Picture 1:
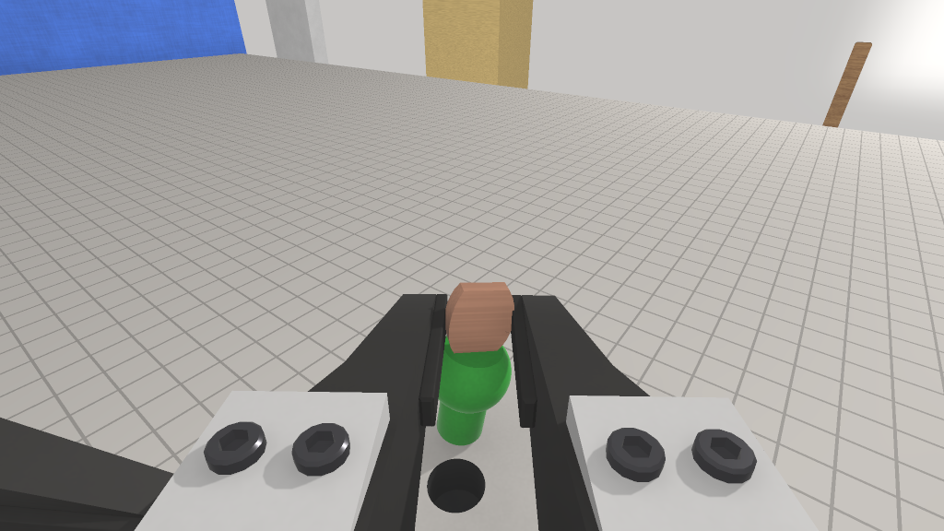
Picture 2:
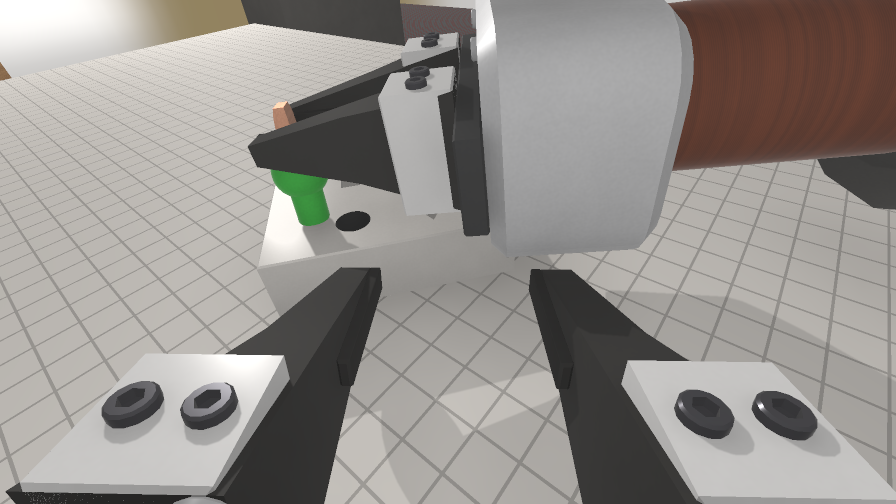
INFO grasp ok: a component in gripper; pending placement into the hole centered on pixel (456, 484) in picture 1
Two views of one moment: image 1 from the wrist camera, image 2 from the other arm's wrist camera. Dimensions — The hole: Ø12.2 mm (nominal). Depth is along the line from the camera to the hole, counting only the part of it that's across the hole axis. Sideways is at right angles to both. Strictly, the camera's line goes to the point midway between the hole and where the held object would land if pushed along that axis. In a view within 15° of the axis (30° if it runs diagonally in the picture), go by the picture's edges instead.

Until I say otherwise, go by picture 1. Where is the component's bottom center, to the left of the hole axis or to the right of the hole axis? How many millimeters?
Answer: right, 1.0 mm

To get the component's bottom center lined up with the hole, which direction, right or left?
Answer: left

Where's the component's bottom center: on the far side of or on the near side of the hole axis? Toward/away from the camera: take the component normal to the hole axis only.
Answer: far side

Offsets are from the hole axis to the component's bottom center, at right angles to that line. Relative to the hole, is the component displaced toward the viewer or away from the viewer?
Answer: Away from the viewer

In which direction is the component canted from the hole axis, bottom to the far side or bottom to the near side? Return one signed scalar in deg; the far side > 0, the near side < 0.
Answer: -2

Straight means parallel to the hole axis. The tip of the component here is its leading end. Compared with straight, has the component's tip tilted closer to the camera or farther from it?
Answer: Closer to the camera.
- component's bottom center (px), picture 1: (459, 427)
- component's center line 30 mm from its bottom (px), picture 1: (478, 323)
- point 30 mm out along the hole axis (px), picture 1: (453, 380)
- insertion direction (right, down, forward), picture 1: [0.00, 0.85, 0.52]
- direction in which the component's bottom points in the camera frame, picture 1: [-0.14, 0.87, 0.48]
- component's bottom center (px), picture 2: (314, 218)
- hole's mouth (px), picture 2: (353, 221)
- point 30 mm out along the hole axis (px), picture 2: (332, 140)
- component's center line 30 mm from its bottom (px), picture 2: (288, 133)
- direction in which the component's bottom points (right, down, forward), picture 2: [0.10, 0.85, 0.51]
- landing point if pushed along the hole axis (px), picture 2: (315, 221)
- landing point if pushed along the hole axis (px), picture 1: (459, 431)
